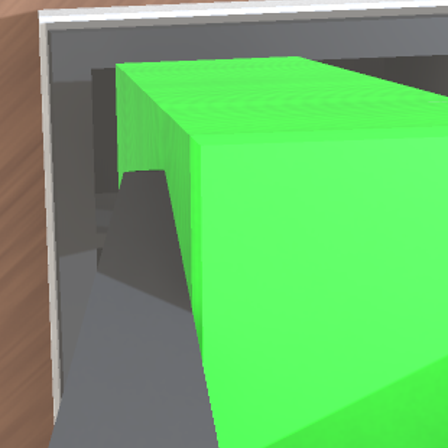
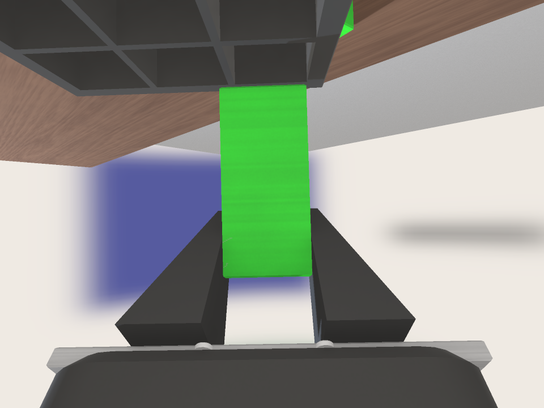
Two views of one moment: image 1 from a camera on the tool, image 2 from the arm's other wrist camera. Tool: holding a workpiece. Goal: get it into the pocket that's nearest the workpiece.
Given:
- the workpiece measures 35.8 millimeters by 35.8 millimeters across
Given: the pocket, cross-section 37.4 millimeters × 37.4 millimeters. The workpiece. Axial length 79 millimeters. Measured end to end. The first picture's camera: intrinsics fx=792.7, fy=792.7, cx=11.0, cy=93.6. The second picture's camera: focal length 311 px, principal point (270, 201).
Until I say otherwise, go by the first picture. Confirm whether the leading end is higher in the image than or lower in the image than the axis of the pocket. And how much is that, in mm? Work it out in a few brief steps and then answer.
Leading end at (205, 147), pocket at (178, 149)
Gap along the axis ≈ 14.7 mm
Pushed straight in, it lands at (191, 134)
Its miss has a component of 15.2 px up in the image
Scale that way ≈ 4.44 px/mm
Offset = 15.2 / 4.44 = 3.4 mm
Final answer: 3.4 mm higher
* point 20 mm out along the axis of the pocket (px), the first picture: (196, 170)
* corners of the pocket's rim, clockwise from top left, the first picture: (91, 68), (263, 61), (263, 228), (96, 233)
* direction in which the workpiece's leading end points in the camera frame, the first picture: [0.03, -0.14, 0.99]
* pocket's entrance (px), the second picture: (269, 66)
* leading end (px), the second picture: (264, 100)
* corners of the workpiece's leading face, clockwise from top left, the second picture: (221, 87), (303, 84), (298, 111), (233, 113)
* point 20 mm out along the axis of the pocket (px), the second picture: (271, 109)
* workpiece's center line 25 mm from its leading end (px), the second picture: (265, 153)
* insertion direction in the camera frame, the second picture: [-0.03, -1.00, 0.04]
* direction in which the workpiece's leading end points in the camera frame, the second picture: [-0.03, -1.00, 0.04]
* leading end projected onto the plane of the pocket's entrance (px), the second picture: (263, 69)
